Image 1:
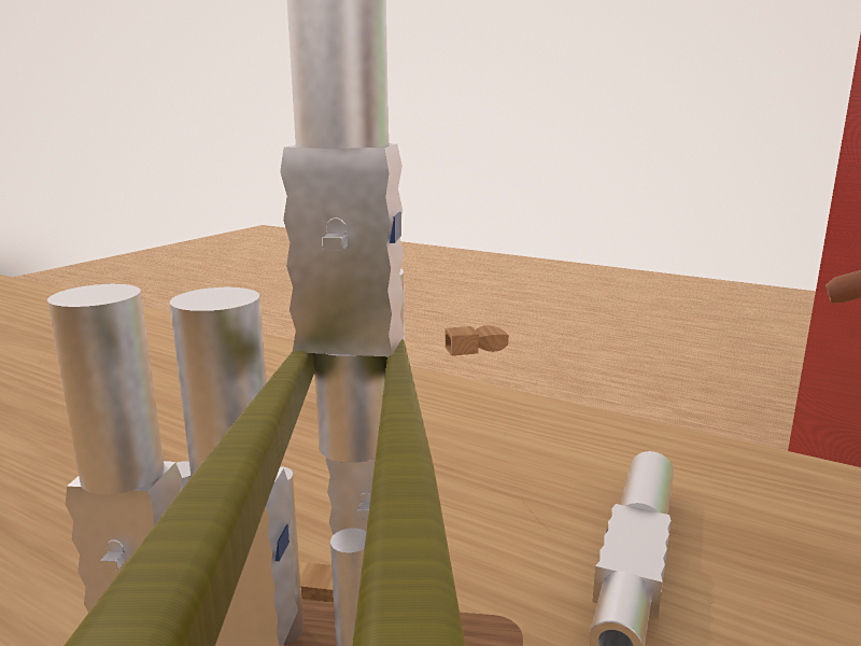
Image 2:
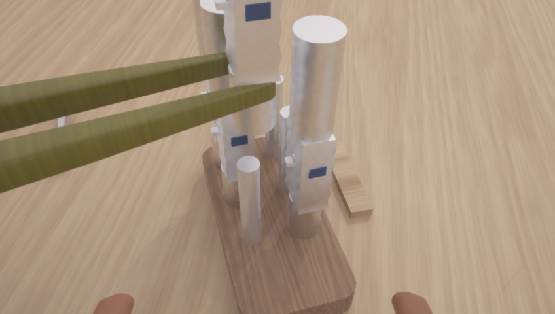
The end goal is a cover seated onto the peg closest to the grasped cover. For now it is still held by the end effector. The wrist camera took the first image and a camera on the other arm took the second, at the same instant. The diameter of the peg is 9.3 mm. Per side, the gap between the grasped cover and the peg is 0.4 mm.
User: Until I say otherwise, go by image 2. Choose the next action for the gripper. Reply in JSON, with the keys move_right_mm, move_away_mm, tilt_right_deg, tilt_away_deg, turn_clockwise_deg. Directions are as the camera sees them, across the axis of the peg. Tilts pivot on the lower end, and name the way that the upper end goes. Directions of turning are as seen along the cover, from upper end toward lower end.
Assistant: {"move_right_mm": -2.8, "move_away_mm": 0.5, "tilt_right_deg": 0, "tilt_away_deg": 0, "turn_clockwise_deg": 0}
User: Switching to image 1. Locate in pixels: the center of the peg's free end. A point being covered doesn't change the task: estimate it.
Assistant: (350, 540)
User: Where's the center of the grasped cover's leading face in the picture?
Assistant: (354, 446)
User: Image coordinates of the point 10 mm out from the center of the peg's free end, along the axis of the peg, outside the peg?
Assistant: (349, 501)
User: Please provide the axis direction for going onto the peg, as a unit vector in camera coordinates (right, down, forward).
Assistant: [0.00, 0.95, 0.31]
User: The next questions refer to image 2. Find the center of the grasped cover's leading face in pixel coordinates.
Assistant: (254, 121)
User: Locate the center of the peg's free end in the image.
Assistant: (248, 163)
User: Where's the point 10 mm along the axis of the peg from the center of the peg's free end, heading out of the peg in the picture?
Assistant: (247, 145)
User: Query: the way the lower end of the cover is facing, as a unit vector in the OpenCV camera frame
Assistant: [-0.01, 0.71, 0.71]
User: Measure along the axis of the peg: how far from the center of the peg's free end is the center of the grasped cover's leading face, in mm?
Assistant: 22.4 mm
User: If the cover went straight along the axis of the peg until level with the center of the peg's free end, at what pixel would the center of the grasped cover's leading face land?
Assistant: (255, 164)
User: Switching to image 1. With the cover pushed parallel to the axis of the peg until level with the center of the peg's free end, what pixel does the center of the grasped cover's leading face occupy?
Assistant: (358, 533)
